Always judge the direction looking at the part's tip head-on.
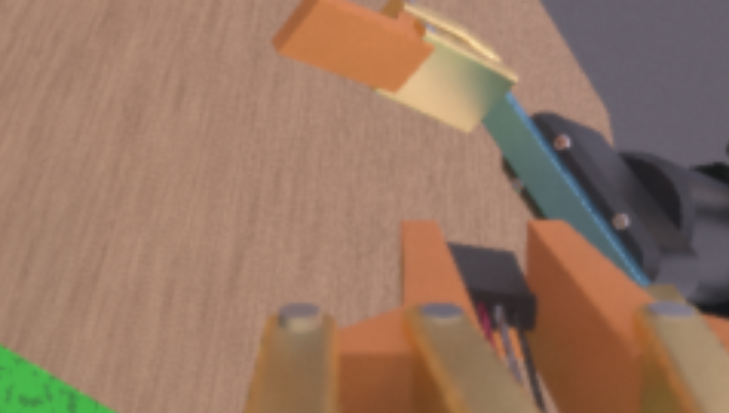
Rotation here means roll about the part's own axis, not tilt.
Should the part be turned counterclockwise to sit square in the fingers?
No
